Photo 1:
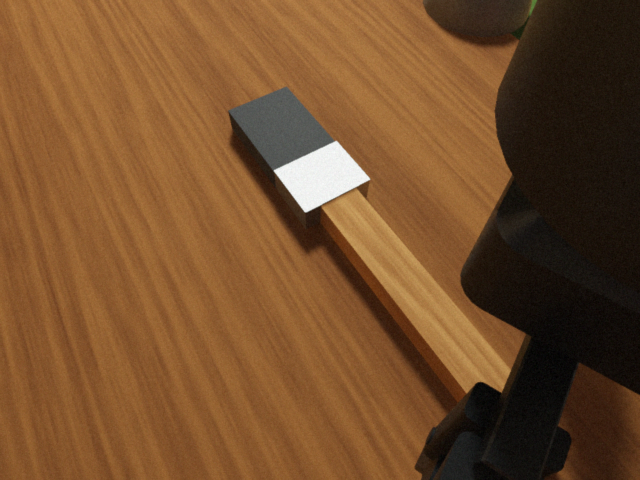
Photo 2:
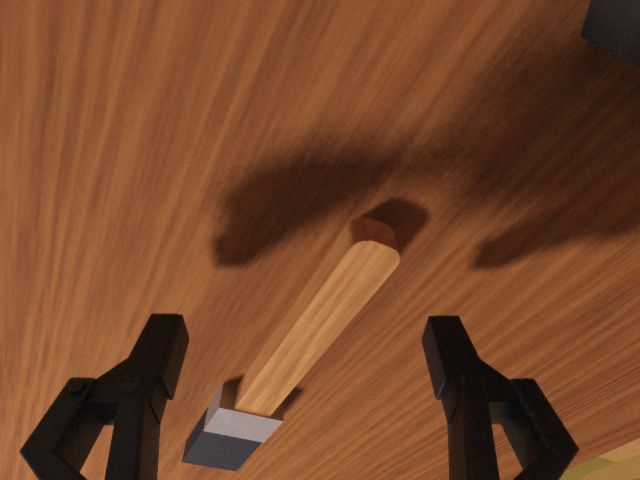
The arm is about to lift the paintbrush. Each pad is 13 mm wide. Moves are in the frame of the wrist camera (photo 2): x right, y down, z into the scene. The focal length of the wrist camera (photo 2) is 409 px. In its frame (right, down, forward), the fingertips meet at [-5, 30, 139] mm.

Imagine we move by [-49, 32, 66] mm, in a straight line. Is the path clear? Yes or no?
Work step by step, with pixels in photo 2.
Path of the gripper's tip: [306, 327] to [214, 361]
Height above the table: 21 mm to -9 mm
After 63 mm, a finger hits the table at [324, 346].
Answer: No

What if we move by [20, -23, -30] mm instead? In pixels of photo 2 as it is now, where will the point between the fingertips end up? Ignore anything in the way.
[377, 264]

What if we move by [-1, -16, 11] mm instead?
[305, 276]
